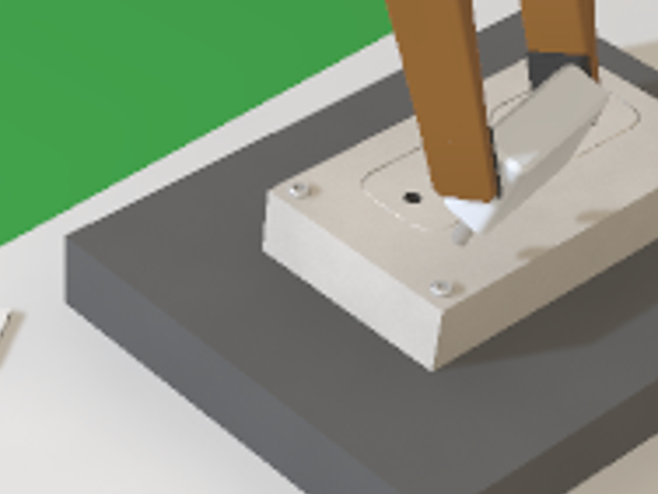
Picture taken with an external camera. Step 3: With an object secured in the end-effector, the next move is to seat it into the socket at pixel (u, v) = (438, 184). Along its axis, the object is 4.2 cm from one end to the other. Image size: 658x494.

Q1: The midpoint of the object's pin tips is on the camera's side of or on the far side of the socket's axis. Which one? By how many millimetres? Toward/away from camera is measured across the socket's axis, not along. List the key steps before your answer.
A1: Tip at (482, 219), socket at (438, 184)
Gap along the axis ≈ 8.8 mm
Pushed straight in, it lands at (476, 248)
Its miss has a component of 57.8 px towards the camera
Scale that way ≈ 2.4 px/mm
Offset = 57.8 / 2.4 = 24.1 mm
So: camera's side, 24.1 mm
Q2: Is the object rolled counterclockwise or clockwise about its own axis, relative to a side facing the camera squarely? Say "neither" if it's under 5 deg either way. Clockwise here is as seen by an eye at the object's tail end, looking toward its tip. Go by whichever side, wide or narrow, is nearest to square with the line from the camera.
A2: clockwise
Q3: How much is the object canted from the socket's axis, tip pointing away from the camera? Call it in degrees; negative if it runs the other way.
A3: 15
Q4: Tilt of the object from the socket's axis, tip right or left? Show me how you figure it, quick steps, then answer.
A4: Tip at (482, 219)
30 mm back along its center line: (528, 146)
If it were straight, that would be at (501, 116)
The difference has a component of 31.7 px right
At about 4.34 px/mm, that's 31.7 / 4.34 = 7.3 mm
Its tail end leans asin(7.3 / 30) = 14° that way, so its tip points left
So: left
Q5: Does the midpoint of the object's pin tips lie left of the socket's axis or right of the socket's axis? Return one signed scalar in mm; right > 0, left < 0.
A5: 12.0
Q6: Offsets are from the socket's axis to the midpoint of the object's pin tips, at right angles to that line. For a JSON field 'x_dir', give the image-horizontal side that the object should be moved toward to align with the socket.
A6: left
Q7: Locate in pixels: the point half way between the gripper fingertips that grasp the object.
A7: (519, 157)
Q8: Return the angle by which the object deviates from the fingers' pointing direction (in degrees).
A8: 41 deg
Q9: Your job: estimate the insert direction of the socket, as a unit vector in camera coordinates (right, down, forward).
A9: [-0.02, 0.70, 0.72]
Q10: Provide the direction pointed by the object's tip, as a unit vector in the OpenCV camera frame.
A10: [-0.20, 0.44, 0.88]
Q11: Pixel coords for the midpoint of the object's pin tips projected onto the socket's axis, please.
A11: (443, 155)
